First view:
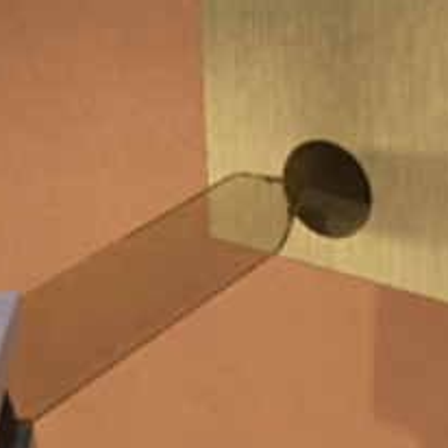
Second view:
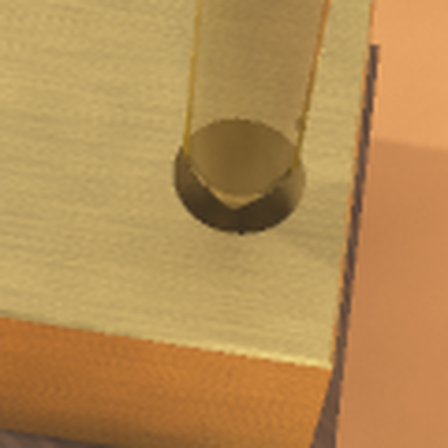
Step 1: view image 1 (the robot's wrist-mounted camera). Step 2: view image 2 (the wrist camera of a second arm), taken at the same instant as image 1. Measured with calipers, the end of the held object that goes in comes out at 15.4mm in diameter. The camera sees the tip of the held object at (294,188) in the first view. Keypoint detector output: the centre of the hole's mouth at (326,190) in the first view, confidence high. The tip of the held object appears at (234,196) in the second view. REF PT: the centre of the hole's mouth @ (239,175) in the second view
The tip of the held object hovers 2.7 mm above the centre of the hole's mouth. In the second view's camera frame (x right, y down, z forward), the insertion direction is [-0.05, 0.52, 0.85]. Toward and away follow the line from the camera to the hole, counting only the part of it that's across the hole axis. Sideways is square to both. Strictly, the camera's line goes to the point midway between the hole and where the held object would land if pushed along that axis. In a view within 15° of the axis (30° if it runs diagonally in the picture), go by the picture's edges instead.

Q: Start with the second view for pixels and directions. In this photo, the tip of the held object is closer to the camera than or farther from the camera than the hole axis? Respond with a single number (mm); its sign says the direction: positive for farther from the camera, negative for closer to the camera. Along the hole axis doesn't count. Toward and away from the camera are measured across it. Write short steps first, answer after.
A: The second view: tip at (234,196), hole at (239,175)
The first view: tip at (294,188), hole at (326,190)
Let g be the gap along the axis, d the offset away from the second view's camera, and s the offset to the right in the second view
s ≈ -0.3 mm
In the second view it looks -2.9 mm out along the axis: 0.5 g + 0.86 d = -2.9
In the first view it looks 4.5 mm out along the axis: 0.61 g - 0.61 d + 0.5 s = 4.5
Solving: g = 2.7 mm, d = -4.9 mm
Final answer: -4.9

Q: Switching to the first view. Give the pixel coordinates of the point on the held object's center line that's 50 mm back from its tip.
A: (110,304)

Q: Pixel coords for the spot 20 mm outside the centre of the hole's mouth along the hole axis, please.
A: (263,231)

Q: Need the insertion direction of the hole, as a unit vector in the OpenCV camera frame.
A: [0.56, -0.44, 0.70]

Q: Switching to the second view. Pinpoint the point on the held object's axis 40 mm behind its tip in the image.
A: (258,31)

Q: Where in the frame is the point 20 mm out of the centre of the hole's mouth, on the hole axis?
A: (250,98)

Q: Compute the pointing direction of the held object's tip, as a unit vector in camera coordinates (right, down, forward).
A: [-0.05, 0.52, 0.85]

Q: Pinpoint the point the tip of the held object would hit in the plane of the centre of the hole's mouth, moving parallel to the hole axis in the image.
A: (232,205)

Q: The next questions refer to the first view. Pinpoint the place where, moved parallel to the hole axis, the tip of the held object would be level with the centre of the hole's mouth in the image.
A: (302,183)

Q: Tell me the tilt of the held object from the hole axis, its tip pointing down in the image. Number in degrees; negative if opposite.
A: 0

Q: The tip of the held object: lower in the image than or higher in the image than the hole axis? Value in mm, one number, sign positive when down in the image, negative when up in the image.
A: -3.3

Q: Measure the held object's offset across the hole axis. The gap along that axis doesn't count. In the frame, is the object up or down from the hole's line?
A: It's up from the line in the frame.
